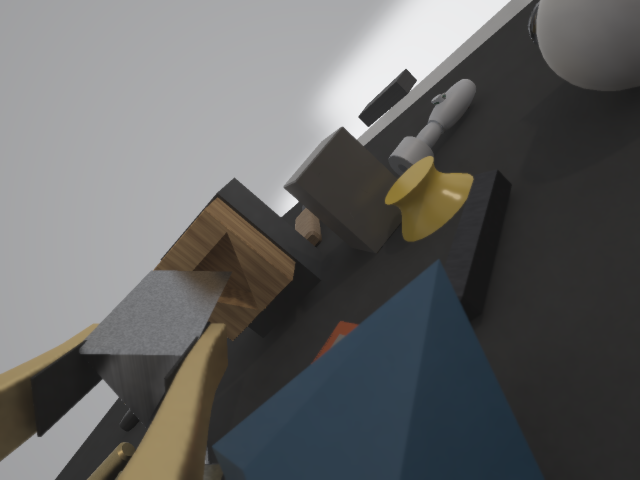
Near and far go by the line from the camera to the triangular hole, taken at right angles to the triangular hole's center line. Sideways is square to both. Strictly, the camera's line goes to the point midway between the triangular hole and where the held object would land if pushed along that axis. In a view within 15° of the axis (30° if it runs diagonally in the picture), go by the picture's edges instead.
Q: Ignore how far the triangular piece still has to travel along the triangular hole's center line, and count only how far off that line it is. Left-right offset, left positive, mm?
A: 6.5 mm

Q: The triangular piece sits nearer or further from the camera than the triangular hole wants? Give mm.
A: Further, 5.5 mm.

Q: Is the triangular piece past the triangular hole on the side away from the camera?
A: Yes
